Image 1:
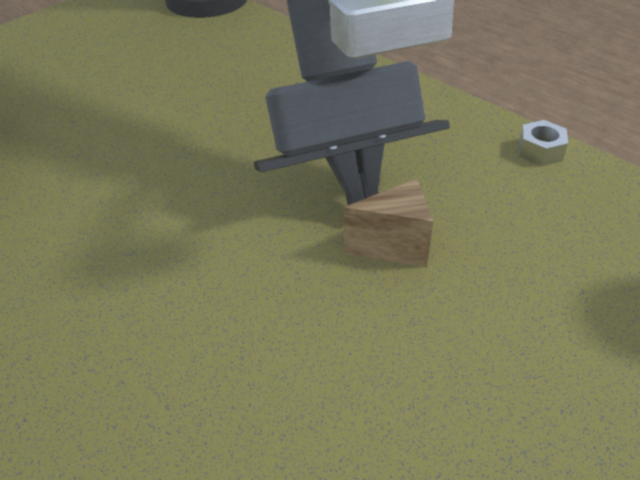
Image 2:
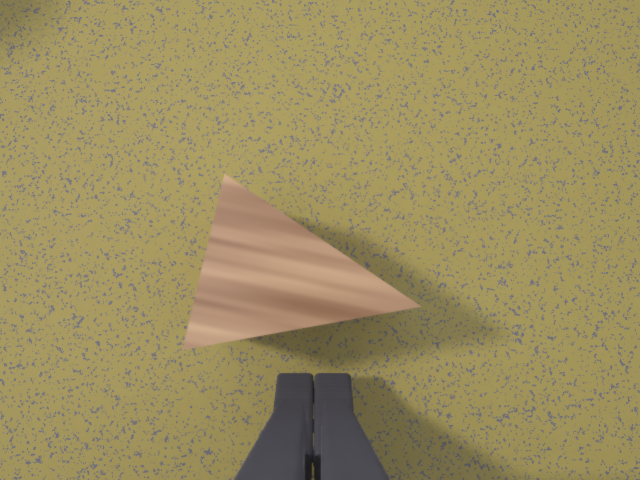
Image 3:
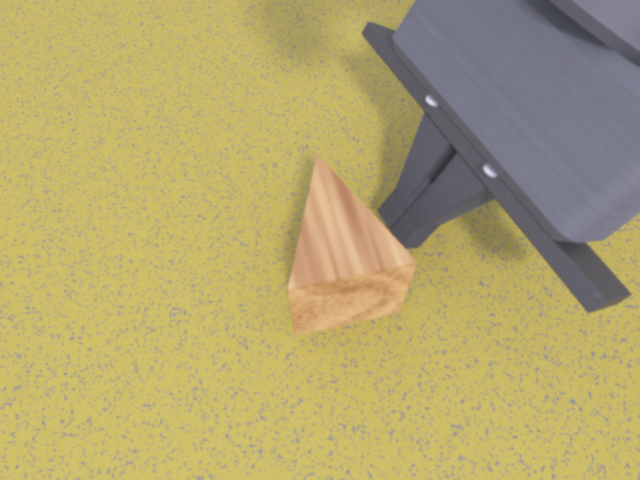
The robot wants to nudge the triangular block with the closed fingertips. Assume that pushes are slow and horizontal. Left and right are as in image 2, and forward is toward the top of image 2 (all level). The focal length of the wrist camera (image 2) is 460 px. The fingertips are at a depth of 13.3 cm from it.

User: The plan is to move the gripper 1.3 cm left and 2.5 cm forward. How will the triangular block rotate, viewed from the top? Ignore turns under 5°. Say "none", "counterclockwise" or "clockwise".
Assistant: clockwise
